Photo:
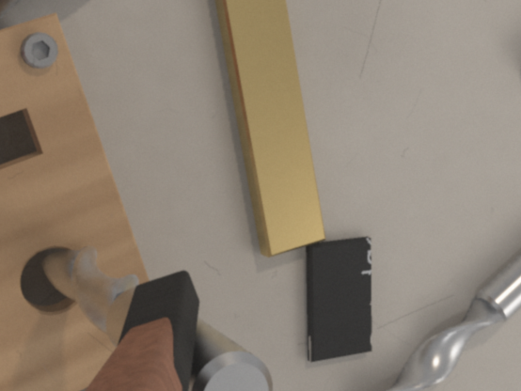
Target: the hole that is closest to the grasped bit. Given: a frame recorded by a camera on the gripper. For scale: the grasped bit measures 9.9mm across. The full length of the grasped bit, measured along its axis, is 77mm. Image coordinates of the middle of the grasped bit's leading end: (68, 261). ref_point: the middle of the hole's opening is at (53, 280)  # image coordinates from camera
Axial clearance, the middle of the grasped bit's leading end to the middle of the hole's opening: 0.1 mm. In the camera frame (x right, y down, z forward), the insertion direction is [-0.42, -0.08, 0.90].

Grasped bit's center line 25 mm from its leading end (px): (104, 291)
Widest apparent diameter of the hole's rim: 67 px
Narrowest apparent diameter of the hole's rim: 62 px
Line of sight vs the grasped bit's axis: 18 degrees
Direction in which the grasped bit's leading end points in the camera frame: [-0.42, -0.08, 0.90]
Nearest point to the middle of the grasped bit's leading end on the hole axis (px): (53, 280)
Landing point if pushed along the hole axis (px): (68, 261)
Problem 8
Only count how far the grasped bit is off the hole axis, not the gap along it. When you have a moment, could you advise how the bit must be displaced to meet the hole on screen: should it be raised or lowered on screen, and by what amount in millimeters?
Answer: Lowered, 3.3 mm
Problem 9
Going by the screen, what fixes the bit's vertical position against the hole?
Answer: Bring it lower
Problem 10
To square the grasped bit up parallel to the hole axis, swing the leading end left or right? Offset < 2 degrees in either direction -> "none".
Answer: none
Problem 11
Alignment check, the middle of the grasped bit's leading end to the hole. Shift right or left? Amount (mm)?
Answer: 2.8 mm left
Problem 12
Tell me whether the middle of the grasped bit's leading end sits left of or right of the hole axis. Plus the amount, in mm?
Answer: 2.8 mm right
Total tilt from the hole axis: 0 degrees
